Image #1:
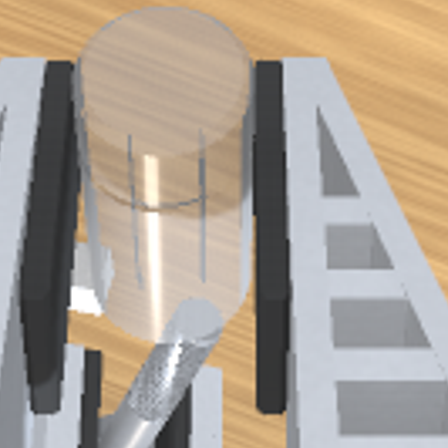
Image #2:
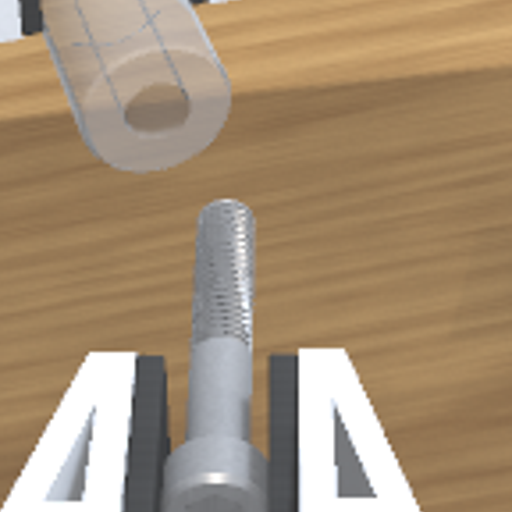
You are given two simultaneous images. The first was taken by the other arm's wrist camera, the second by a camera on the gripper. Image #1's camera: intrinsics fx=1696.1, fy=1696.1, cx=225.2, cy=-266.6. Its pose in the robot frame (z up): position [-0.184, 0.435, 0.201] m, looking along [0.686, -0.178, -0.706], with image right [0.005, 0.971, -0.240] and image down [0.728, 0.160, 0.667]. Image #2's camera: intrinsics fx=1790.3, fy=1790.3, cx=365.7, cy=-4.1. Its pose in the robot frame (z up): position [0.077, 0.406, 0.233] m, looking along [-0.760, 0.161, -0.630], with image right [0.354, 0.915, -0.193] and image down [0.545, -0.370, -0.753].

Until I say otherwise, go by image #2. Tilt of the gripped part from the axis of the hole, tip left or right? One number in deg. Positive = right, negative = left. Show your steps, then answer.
Tip at (226, 220)
30 mm back along its center line: (216, 495)
If it were straight, that would be at (345, 477)
The difference has a component of 124.8 px left
At about 14.0 px/mm, that's 124.8 / 14.0 = 8.9 mm
Its rear end leans asin(8.9 / 30) = 17° that way, so its tip points right
Answer: +17
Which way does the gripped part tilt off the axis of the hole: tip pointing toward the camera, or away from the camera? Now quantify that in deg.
away, 6 deg
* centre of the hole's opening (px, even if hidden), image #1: (171, 271)
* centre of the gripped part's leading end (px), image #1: (200, 320)
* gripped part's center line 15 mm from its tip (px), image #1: (155, 392)
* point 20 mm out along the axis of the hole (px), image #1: (175, 381)
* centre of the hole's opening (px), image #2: (157, 111)
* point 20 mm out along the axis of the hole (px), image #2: (221, 253)
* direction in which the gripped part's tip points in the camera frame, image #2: [-0.04, -0.55, 0.83]
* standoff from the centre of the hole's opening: 13.3 mm
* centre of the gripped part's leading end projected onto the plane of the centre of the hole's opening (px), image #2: (184, 129)
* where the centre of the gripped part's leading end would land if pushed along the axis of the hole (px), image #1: (198, 244)
